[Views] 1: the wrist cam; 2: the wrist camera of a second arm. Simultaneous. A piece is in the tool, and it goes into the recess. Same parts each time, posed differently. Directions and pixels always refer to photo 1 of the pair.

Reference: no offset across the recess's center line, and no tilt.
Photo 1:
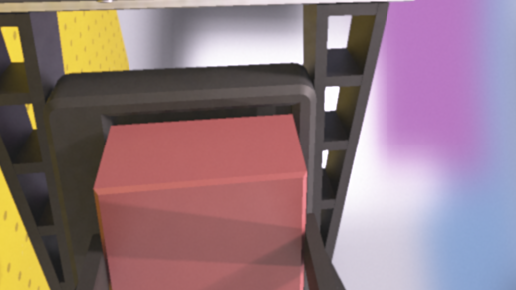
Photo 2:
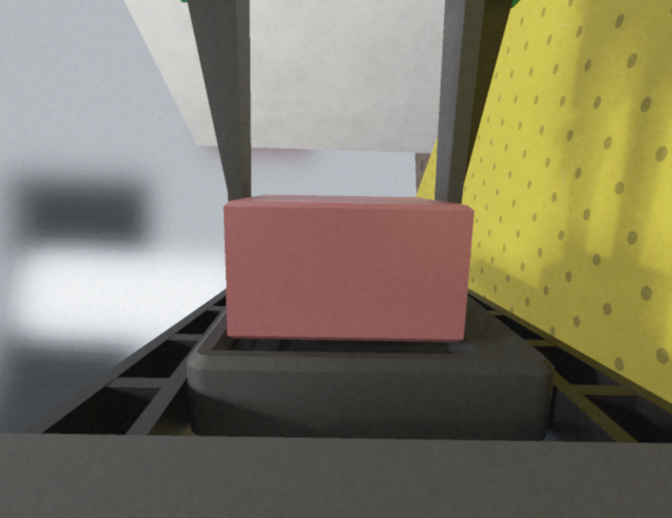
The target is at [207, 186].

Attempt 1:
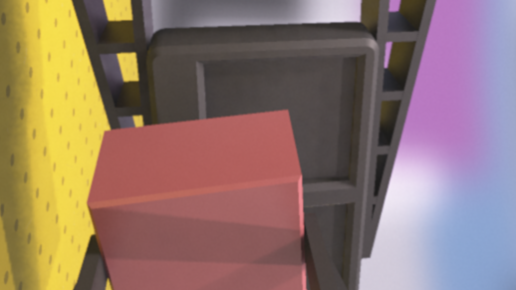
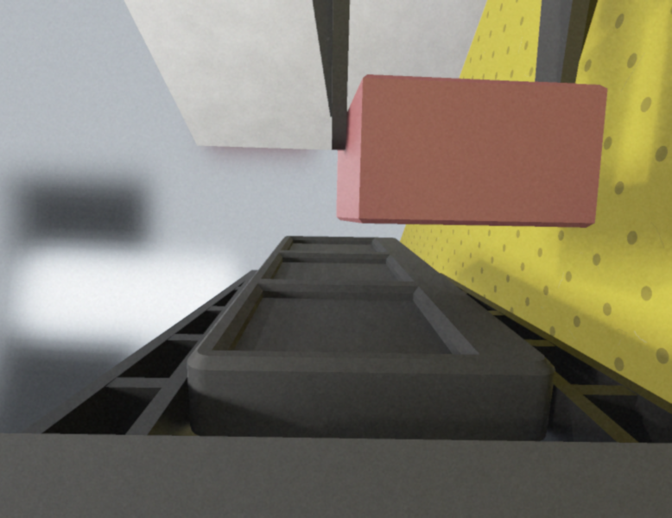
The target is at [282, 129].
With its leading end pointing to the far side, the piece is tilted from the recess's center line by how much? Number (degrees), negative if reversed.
-4
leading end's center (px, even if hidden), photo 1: [207, 185]

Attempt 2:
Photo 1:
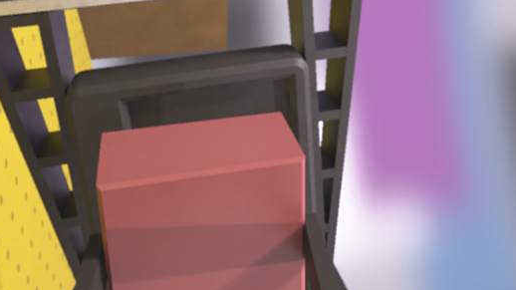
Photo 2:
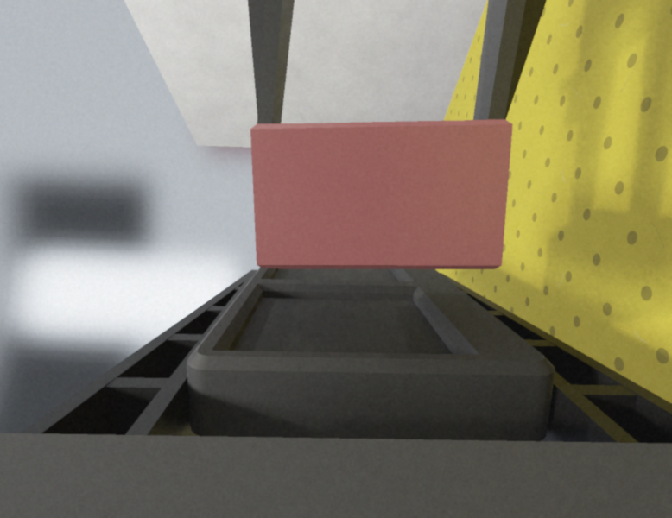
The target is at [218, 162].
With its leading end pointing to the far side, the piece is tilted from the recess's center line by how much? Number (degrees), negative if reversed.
0
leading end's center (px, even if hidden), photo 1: [199, 196]

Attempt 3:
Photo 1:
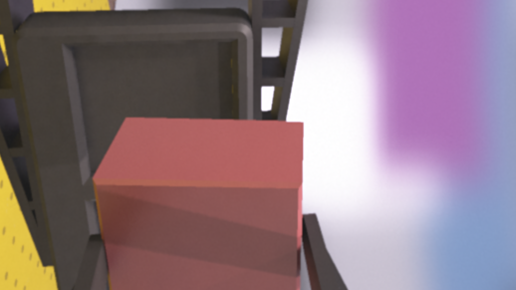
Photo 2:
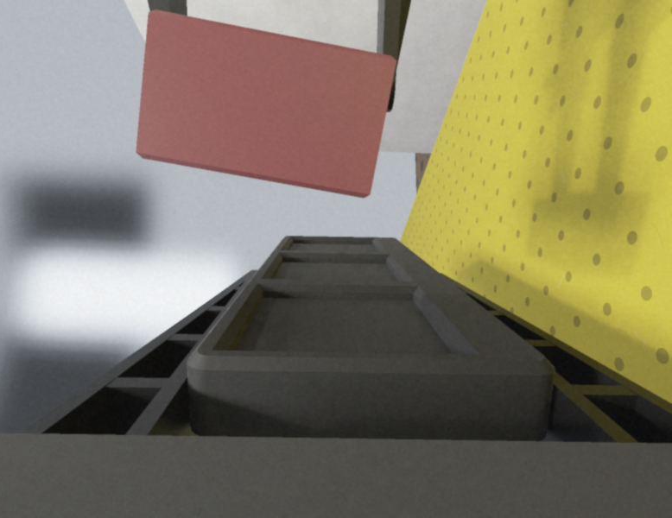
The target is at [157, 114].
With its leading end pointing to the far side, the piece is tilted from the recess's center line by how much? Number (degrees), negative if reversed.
-1
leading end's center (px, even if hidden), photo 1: [219, 188]
